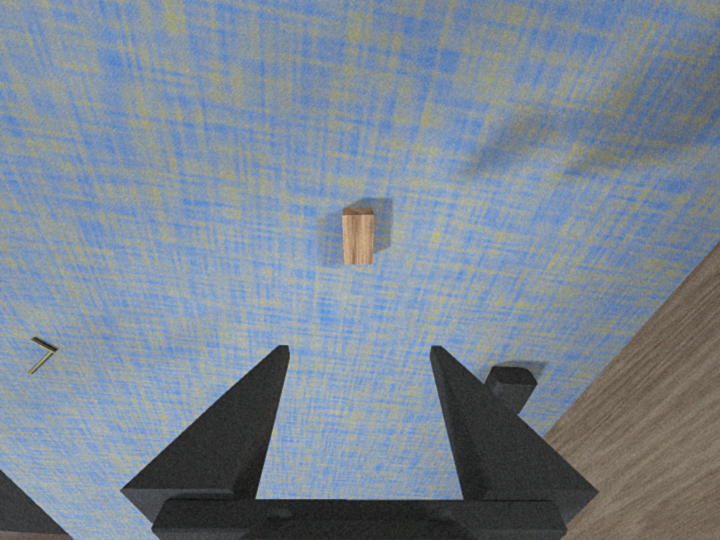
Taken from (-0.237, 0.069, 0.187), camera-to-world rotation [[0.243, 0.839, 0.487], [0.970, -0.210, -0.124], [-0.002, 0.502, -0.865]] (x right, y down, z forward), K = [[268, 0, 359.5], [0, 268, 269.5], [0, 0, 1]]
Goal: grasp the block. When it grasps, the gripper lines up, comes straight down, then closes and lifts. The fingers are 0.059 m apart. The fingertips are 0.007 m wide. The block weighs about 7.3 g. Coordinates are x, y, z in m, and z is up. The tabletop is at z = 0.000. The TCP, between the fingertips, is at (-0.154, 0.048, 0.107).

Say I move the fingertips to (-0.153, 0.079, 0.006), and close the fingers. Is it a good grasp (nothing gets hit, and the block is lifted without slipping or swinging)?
No.

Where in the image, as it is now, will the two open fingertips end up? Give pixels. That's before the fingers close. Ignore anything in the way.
(361, 239) and (442, 239)

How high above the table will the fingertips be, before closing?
0.006 m

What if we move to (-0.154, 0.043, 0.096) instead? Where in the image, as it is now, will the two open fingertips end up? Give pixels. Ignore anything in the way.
(284, 334) and (414, 334)

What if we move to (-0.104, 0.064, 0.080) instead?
(356, 369) and (456, 370)

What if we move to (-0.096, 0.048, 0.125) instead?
(326, 466) and (453, 467)

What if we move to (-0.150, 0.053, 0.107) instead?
(304, 354) and (443, 355)
